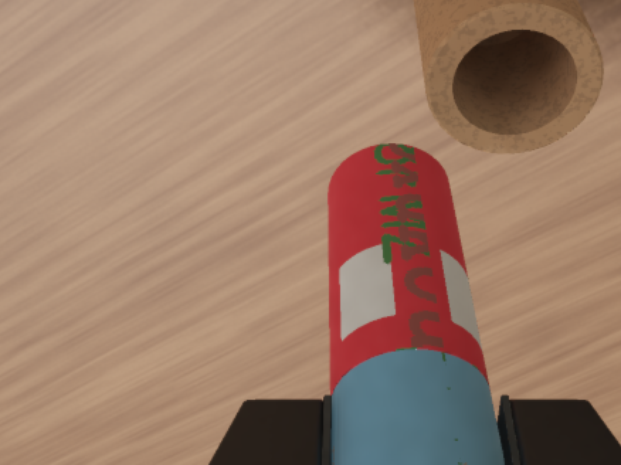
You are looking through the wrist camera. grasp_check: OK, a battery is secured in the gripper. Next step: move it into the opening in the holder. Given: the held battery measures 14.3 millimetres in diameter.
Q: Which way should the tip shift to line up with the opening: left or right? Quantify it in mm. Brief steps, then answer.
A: Tip at x=388, y=191, opening at x=514, y=84
Gap along the axis ≈ 10.9 mm
Pushed straight in, it lands at x=385, y=137
Its miss has a component of 135.9 px left
Scale that way ≈ 8.08 px/mm
Offset = 135.9 / 8.08 = 16.8 mm
Final answer: 16.8 mm right

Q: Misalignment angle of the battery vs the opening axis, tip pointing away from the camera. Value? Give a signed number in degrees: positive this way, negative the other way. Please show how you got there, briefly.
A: Tip at x=388, y=191
30 mm back along its center line: x=410, y=397
If it were straight, that would be at x=400, y=401
The difference has a component of 2.5 px closer to the camera
At about 7.35 px/mm, that's 2.5 / 7.35 = 0.3 mm
Its rear end leans asin(0.3 / 30) = 1° that way, so its tip points farther from the camera
Final answer: 1

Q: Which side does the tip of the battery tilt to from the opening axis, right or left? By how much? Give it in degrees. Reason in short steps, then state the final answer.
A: Tip at x=388, y=191
30 mm back along its center line: x=410, y=397
If it were straight, that would be at x=400, y=401
The difference has a component of 9.8 px right
At about 11.12 px/mm, that's 9.8 / 11.12 = 0.9 mm
Its rear end leans asin(0.9 / 30) = 2° that way, so its tip points left
Final answer: 2° left

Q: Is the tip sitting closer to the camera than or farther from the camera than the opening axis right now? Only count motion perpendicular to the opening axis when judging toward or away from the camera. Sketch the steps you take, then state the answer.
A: Tip at x=388, y=191, opening at x=514, y=84
Gap along the axis ≈ 10.9 mm
Pushed straight in, it lands at x=385, y=137
Its miss has a component of 31.9 px farther from the camera
Scale that way ≈ 6.64 px/mm
Offset = 31.9 / 6.64 = 4.8 mm
Final answer: Farther
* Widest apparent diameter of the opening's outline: 126 px
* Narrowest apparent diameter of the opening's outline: 103 px
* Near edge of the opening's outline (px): x=508, y=30
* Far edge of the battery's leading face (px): x=398, y=236
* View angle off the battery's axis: 38°
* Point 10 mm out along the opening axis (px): x=528, y=131
